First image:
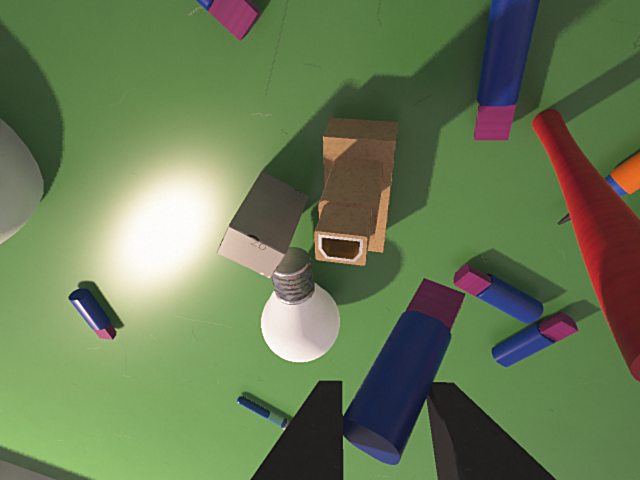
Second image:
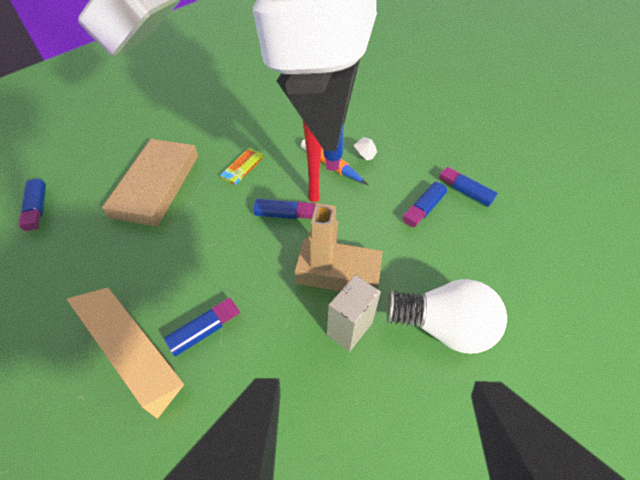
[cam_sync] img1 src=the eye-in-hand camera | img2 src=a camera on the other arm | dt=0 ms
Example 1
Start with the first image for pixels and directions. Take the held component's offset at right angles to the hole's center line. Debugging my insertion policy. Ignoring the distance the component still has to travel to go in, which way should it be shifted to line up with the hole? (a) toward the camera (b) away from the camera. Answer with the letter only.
a
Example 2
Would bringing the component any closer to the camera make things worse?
No
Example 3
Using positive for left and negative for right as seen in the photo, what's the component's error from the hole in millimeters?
-38.5 mm
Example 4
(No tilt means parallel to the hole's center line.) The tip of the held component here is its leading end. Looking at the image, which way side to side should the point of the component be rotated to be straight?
Left
